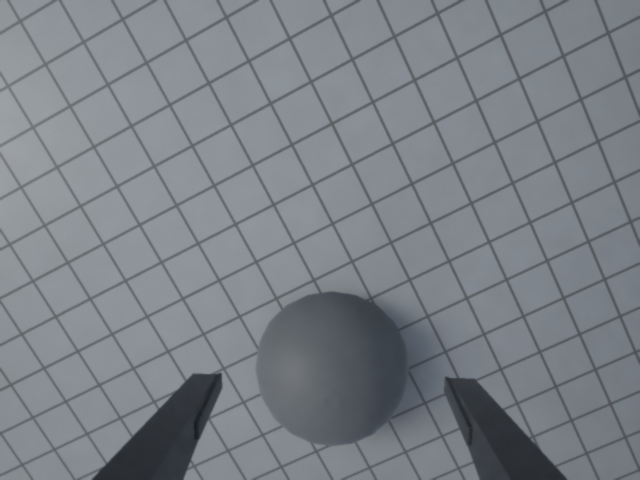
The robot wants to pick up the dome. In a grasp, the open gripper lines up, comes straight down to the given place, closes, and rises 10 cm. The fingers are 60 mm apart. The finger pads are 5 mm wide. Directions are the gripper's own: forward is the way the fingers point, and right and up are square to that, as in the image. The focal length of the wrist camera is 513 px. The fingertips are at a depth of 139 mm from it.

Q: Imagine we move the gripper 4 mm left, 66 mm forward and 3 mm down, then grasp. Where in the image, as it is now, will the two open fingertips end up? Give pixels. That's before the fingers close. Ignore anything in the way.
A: [249, 309] and [399, 311]

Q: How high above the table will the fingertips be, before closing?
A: 20 mm

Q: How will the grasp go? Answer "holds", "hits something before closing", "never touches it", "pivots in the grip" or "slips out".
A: never touches it

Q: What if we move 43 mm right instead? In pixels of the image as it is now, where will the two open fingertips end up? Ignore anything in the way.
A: [380, 383] and [606, 387]

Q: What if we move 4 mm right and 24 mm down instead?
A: [238, 460] and [453, 465]

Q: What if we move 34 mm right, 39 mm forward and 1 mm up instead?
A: [344, 326] and [521, 328]

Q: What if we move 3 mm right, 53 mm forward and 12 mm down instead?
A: [262, 342] and [421, 345]
